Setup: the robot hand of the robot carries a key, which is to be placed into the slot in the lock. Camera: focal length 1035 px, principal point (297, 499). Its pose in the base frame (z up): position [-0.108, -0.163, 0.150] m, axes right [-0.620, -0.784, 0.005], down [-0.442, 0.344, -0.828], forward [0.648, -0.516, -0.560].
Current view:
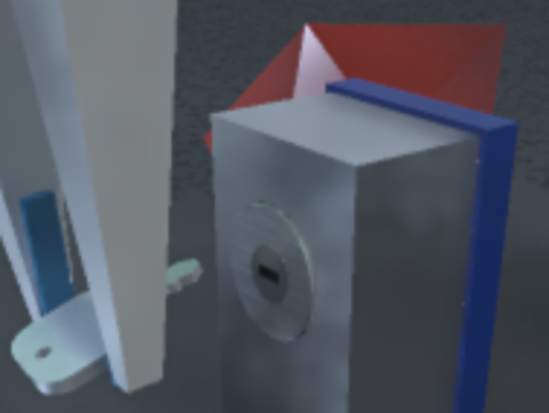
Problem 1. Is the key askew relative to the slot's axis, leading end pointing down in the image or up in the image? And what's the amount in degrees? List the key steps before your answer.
Leading end at (198, 265)
30 mm back along its center line: (83, 336)
If it were straight, that would be at (77, 298)
The difference has a component of 38.5 px down in the image
At about 4.89 px/mm, that's 38.5 / 4.89 = 7.9 mm
Its tail end leans asin(7.9 / 30) = 15° that way, so its leading end points up in the image
Answer: up, 15 degrees
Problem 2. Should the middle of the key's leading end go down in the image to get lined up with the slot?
yes
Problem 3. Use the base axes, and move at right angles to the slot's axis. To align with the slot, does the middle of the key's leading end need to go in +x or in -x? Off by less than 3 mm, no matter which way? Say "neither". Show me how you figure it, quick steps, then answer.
Move down in the image ≈ 6.0 mm, along [-0.43, 0.00, -0.90]
Move away from the camera ≈ -12.8 mm, along [0.90, 0.00, -0.43]
x: 6.0 × -0.43 + -12.8 × 0.9 = -14.1 mm
Answer: -x
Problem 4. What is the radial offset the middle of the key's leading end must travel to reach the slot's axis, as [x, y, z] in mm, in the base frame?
[-14.1, 0.0, 0.2]
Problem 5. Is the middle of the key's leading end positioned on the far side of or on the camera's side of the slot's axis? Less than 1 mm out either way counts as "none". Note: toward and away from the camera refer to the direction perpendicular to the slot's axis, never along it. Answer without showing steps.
far side
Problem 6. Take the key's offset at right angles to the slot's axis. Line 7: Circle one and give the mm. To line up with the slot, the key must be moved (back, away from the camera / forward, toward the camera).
Forward, toward the camera, 12.8 mm
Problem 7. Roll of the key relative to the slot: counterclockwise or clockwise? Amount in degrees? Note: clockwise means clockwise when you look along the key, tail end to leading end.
Hard to tell from this view: somewhere between 25 degrees clockwise and 13 degrees counterclockwise. A closer look or another angle would help.
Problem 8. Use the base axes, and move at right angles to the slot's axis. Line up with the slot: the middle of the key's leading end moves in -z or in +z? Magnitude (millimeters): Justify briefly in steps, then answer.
Move down in the image ≈ 6.0 mm, along [-0.43, 0.00, -0.90]
Move away from the camera ≈ -12.8 mm, along [0.90, 0.00, -0.43]
z: 6.0 × -0.9 + -12.8 × -0.43 = 0.1 mm
Answer: +z, 0.1 mm
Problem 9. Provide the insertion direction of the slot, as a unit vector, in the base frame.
[0.00, -1.00, 0.00]
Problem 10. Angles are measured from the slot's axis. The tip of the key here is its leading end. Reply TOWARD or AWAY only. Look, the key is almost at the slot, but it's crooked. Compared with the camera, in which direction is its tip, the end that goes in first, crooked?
TOWARD
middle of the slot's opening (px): (269, 274)
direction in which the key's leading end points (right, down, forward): [0.81, -0.56, 0.20]
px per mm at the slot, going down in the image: 4.7
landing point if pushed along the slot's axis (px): (231, 256)
